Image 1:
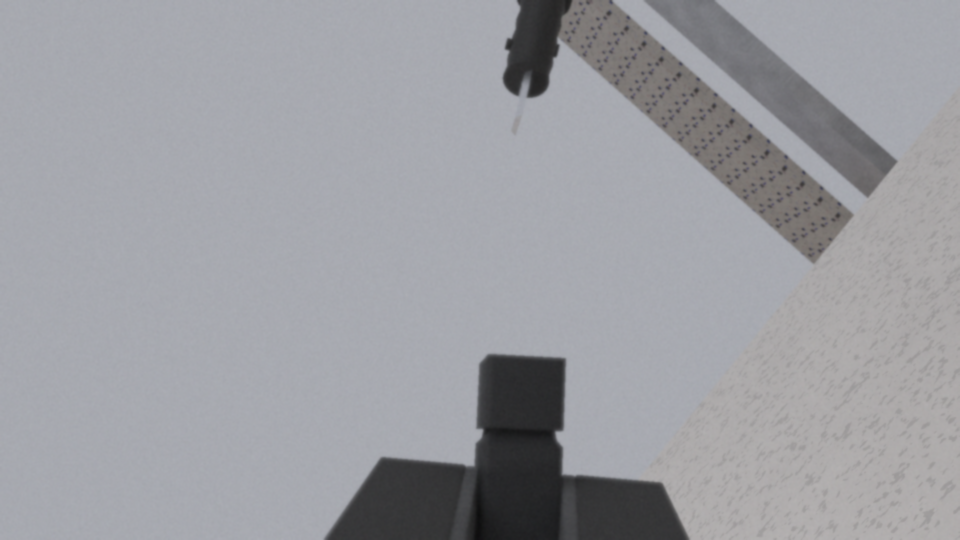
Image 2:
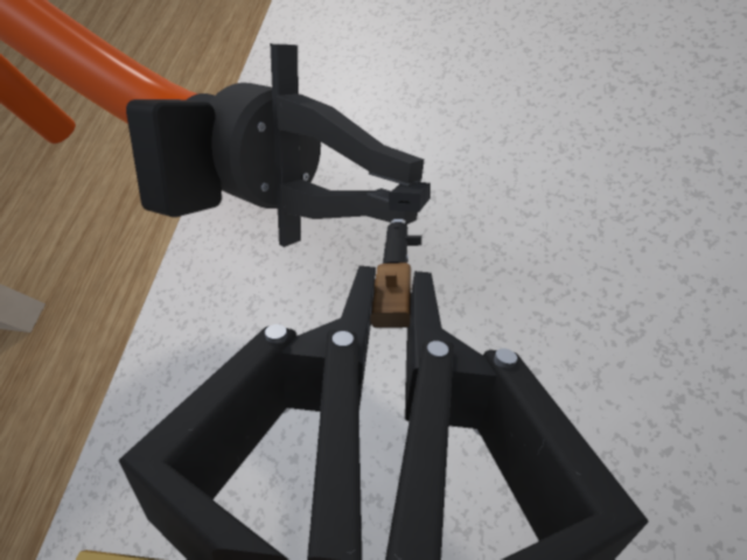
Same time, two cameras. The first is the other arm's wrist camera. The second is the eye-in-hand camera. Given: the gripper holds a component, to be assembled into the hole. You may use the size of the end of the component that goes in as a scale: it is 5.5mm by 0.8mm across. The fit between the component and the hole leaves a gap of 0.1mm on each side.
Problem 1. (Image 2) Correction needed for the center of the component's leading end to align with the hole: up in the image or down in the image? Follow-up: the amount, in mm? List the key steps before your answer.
Leading end at (398, 220), hole at (404, 202)
Gap along the axis ≈ 29.5 mm
Pushed straight in, it lands at (416, 200)
Its miss has a component of 2.9 px up in the image
Scale that way ≈ 2.19 px/mm
Offset = 2.9 / 2.19 = 1.3 mm
=> Down, 1.3 mm
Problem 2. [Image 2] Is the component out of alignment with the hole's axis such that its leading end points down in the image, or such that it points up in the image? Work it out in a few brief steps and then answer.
Leading end at (398, 220)
50 mm back along its center line: (391, 300)
If it were straight, that would be at (351, 271)
The difference has a component of 25.7 px down in the image
At about 3.08 px/mm, that's 25.7 / 3.08 = 8.3 mm
Its rear end leans asin(8.3 / 50) = 10° that way, so its leading end points up in the image
=> Up
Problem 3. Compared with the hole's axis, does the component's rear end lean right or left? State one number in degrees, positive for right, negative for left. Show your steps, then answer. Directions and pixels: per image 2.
Leading end at (398, 220)
50 mm back along its center line: (391, 300)
If it were straight, that would be at (351, 271)
The difference has a component of 38.6 px right
At about 3.3 px/mm, that's 38.6 / 3.3 = 11.7 mm
Its rear end leans asin(11.7 / 50) = 14° that way, so its leading end points left
=> 14
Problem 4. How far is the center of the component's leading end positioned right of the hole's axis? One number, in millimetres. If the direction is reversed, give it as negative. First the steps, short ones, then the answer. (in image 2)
Leading end at (398, 220), hole at (404, 202)
Gap along the axis ≈ 29.5 mm
Pushed straight in, it lands at (416, 200)
Its miss has a component of 11.5 px right
Scale that way ≈ 2.19 px/mm
Offset = 11.5 / 2.19 = 5.3 mm
=> 5.3
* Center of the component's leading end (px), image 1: (515, 125)
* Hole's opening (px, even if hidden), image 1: (520, 361)
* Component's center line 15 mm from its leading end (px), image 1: (537, 28)
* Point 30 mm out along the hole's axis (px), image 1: (530, 108)
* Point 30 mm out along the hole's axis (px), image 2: (384, 222)
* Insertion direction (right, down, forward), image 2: [0.32, -0.42, 0.85]
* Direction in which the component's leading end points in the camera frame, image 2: [0.08, -0.58, 0.81]
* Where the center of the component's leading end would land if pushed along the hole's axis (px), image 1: (505, 364)
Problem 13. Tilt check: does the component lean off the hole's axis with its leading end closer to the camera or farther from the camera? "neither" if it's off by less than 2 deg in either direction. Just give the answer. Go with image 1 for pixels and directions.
Closer
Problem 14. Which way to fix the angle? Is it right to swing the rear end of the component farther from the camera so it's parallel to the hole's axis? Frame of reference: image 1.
No
